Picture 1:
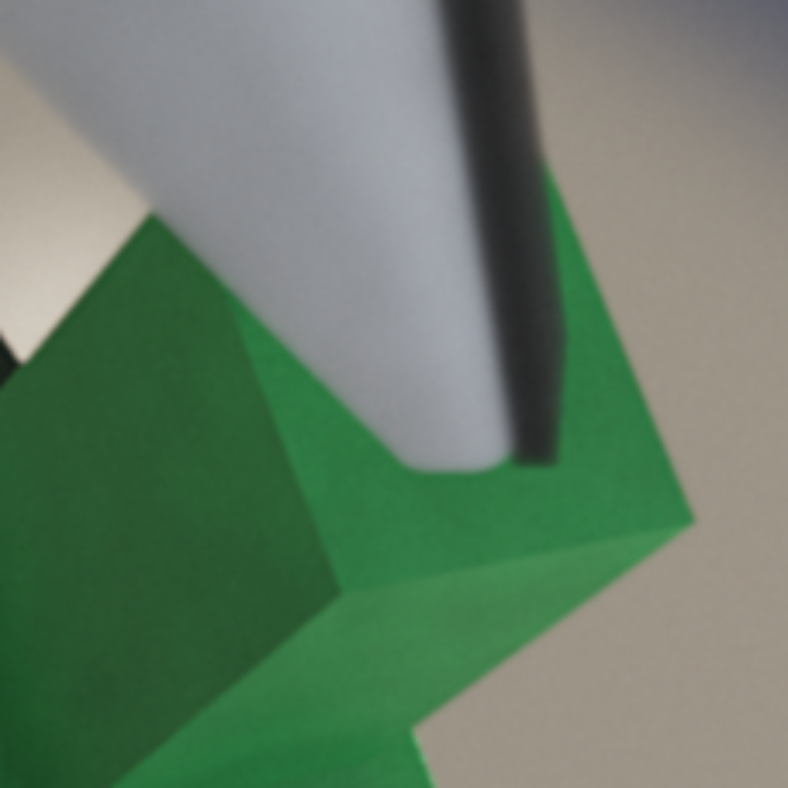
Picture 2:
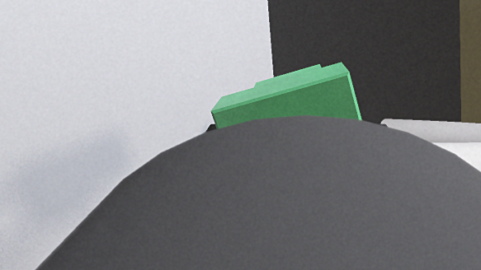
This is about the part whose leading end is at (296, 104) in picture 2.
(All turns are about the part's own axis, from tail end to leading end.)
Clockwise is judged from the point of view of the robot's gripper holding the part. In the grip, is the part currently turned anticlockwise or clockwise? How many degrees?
16 degrees anticlockwise
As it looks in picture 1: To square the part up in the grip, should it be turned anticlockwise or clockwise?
anticlockwise
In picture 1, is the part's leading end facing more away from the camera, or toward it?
toward
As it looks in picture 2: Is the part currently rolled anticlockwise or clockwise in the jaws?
anticlockwise
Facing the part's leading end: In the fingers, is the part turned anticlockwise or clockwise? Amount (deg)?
16 degrees clockwise
